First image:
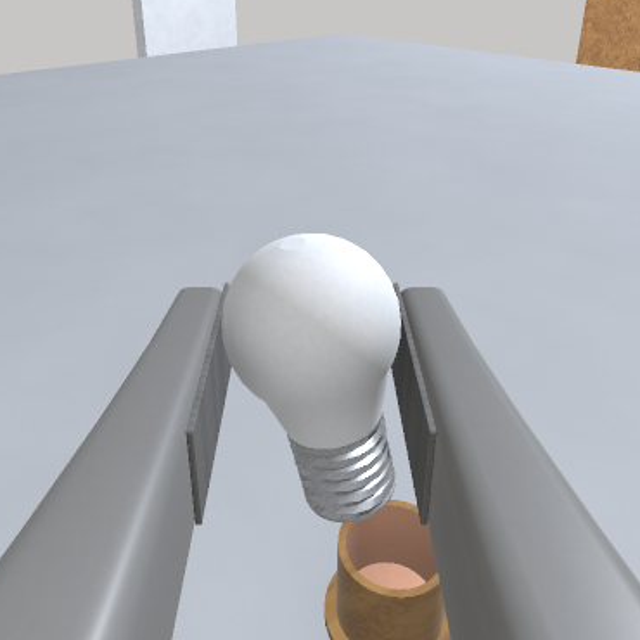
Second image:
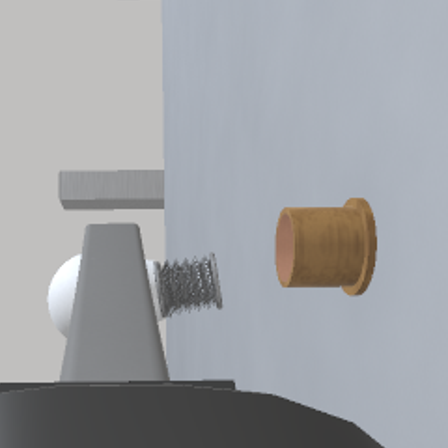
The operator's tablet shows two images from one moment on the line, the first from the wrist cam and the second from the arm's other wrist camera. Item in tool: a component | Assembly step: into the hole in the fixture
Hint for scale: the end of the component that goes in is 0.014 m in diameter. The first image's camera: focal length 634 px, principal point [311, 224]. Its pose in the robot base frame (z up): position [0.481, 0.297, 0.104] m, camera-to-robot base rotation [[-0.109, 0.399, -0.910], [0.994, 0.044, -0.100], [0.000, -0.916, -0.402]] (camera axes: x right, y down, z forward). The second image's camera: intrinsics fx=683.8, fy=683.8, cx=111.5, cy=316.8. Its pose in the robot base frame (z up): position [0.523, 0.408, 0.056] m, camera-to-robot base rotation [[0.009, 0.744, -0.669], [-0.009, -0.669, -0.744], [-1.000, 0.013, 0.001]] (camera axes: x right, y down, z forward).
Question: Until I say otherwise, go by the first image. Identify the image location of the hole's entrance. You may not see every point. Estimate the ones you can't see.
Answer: [394, 544]
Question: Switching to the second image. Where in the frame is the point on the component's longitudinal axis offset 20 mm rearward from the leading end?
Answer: [133, 294]
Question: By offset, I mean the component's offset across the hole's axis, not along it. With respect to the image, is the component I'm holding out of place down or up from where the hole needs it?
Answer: down
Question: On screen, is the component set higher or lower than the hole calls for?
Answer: lower
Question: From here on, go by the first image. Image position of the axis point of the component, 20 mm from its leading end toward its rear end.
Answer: [324, 377]
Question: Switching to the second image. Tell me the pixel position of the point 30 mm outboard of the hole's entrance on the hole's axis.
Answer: [152, 249]
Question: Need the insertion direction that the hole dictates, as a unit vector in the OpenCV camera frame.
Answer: [1.00, -0.01, 0.00]
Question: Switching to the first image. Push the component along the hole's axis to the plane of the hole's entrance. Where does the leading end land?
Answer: [348, 556]
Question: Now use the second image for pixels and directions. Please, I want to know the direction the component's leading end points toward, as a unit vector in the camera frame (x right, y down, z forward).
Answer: [0.98, -0.16, -0.14]
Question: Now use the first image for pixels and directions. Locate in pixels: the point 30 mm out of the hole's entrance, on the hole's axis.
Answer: [405, 392]
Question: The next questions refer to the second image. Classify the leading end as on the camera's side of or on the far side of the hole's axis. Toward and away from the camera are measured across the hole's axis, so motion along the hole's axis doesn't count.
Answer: Far side
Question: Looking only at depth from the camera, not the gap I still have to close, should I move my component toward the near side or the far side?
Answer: Toward the near side.
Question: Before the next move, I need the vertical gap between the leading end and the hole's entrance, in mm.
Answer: 14.6 mm
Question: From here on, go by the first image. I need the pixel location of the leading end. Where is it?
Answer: [350, 486]
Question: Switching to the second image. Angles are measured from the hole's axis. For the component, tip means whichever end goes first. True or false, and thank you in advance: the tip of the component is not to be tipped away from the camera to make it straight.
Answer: False
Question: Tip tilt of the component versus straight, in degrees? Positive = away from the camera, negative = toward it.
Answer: -7.4°
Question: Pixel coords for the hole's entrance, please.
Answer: [284, 247]
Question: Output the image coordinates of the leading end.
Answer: [218, 280]
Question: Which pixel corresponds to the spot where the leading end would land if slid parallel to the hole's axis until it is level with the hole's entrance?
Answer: [281, 279]
